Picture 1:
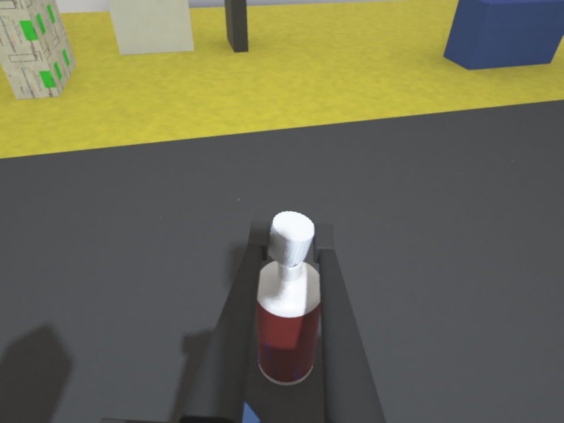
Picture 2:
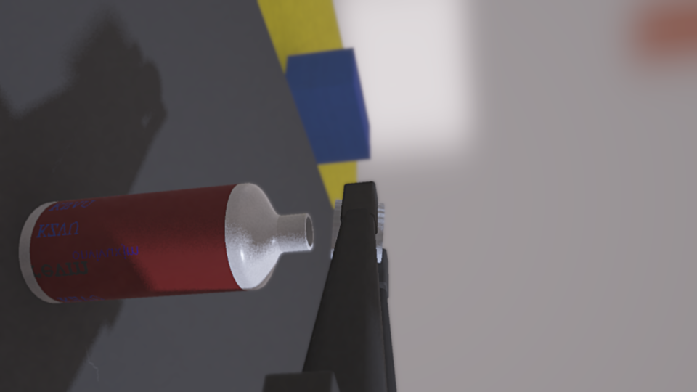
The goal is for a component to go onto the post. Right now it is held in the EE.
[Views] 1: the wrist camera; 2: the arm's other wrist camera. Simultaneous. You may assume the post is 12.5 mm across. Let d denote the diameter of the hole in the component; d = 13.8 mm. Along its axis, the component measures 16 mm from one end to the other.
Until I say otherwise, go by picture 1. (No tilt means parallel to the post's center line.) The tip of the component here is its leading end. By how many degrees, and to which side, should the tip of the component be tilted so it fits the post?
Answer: 12° to the right
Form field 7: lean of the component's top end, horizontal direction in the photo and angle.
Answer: Right, 12°
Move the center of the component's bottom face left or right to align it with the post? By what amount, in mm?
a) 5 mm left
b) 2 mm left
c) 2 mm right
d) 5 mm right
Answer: c
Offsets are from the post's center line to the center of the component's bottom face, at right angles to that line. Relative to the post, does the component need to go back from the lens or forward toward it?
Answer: Back from the lens, 2 mm.
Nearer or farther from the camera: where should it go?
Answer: farther
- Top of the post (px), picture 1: (290,259)
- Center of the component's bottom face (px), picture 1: (286,249)
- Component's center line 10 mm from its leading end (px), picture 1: (291,235)
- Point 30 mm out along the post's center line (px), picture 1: (291,213)
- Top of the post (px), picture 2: (309,231)
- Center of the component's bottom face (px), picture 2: (333,229)
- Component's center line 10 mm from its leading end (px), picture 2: (363,231)
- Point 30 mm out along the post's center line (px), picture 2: (397,224)
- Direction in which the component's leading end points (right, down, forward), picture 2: [-1.00, -0.07, 0.01]
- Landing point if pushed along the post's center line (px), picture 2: (307,231)
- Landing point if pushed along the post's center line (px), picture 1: (285,262)
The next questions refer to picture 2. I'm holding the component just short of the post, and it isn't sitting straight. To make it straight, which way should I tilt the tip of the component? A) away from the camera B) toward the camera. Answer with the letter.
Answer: A
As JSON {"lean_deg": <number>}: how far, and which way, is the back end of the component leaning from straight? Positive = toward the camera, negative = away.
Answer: {"lean_deg": -8}
